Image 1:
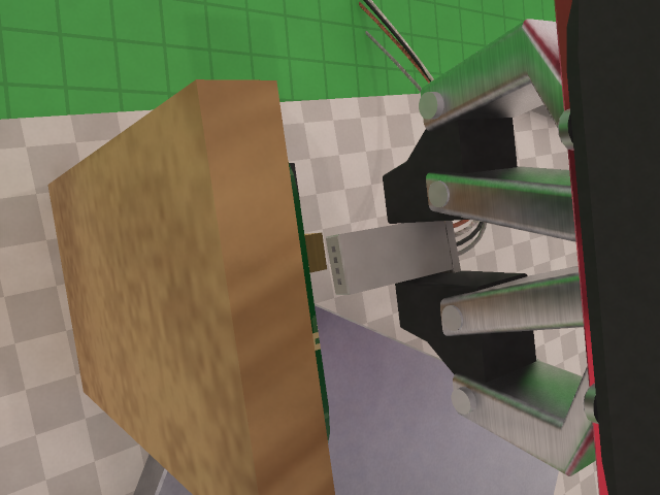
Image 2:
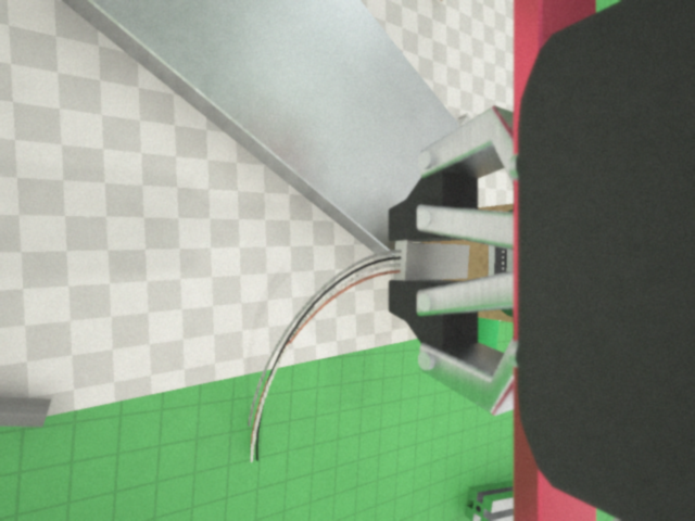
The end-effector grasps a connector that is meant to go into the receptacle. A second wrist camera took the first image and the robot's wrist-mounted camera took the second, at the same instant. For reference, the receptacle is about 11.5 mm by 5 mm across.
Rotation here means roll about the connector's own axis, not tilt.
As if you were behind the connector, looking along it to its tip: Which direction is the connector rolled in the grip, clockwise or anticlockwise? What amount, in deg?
Clockwise, 5°

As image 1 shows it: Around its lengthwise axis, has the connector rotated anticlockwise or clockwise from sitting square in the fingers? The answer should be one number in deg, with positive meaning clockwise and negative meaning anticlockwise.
-5

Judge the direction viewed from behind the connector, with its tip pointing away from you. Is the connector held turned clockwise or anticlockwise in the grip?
Clockwise
